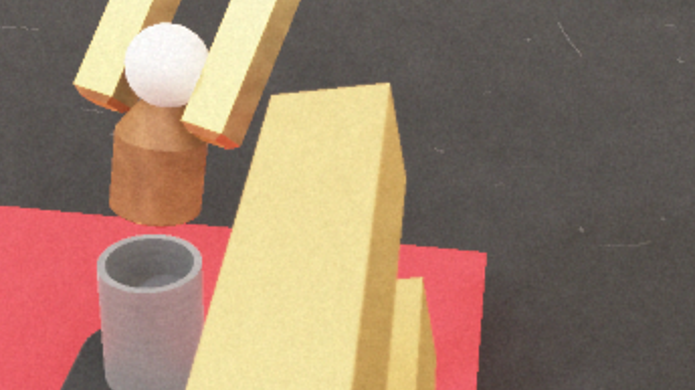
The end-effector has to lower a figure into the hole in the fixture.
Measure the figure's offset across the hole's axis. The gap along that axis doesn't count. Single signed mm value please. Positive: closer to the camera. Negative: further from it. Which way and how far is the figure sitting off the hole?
11.8
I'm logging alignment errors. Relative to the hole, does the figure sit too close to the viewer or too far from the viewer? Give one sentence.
It sits too close to the viewer.
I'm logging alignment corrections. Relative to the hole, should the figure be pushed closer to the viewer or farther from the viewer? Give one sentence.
It should be pushed farther from the viewer.
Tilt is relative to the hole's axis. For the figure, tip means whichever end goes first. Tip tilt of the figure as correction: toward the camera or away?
As correction, the tip should be tilted 6° away from the camera.
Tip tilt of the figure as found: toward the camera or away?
As found, the tip is tilted 6° toward the camera.
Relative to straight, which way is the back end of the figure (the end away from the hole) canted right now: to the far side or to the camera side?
Far side
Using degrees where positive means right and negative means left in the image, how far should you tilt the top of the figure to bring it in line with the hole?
-7°
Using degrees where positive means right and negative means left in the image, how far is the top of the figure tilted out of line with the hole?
7°
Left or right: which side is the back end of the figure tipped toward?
Right
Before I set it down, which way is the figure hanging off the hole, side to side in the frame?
Right
